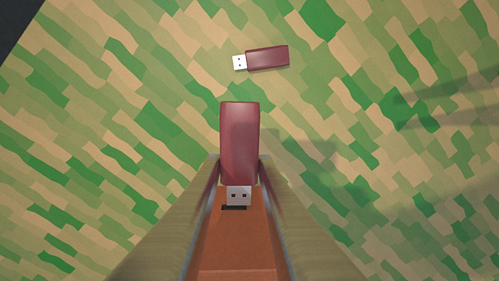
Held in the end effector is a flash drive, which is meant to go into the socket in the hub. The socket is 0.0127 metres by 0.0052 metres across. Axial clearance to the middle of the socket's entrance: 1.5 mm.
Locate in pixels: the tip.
x=238, y=203
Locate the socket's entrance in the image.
x=234, y=207
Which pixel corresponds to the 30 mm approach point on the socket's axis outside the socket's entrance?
x=234, y=150
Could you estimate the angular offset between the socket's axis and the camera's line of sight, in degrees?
57 degrees
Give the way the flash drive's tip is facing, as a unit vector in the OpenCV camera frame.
[-0.03, 0.96, 0.27]
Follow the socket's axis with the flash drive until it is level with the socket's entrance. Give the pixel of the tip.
x=238, y=205
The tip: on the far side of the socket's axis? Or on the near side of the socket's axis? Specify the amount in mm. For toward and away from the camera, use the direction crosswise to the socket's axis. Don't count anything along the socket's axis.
far side, 1.2 mm
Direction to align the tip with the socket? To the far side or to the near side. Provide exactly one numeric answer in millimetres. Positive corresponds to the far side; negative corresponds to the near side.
-1.2
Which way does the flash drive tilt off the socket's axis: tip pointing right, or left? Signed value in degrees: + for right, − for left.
0
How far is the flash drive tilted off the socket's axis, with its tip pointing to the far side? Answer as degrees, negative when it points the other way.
0
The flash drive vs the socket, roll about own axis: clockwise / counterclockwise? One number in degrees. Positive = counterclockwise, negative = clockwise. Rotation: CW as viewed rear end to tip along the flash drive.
0
